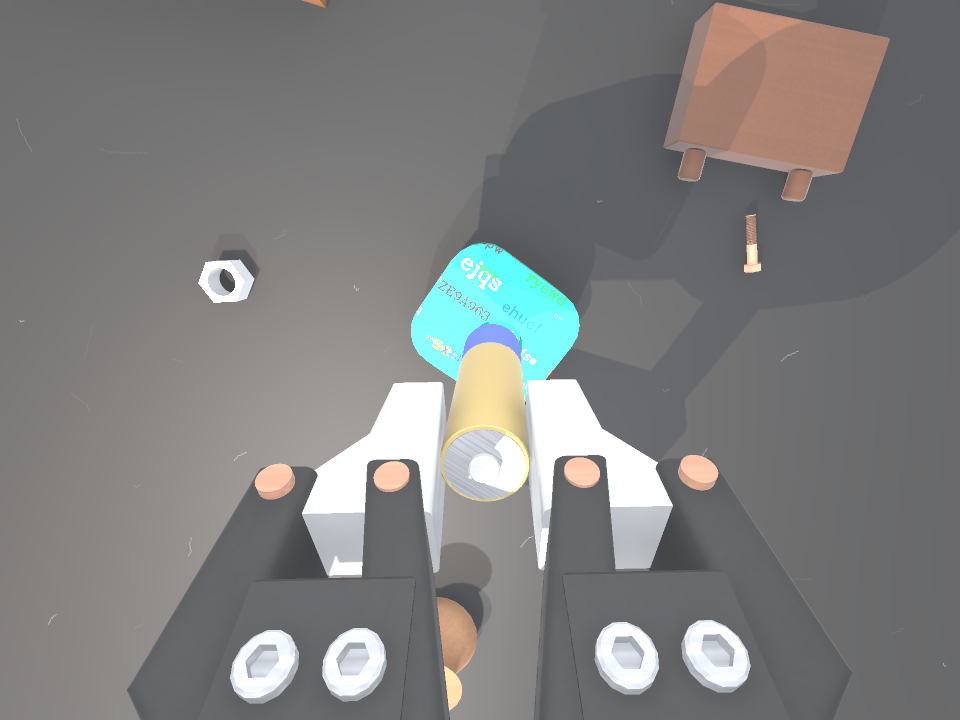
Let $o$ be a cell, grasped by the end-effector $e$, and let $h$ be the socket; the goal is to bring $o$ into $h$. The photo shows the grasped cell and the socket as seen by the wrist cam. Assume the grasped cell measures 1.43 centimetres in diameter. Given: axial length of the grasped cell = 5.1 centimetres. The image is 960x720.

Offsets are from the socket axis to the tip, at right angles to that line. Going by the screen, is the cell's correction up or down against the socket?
The correction is down on the screen.
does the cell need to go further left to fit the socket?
no
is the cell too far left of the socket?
yes
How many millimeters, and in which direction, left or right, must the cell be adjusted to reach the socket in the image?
1.3 mm, right
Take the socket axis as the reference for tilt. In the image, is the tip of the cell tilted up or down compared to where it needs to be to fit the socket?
up
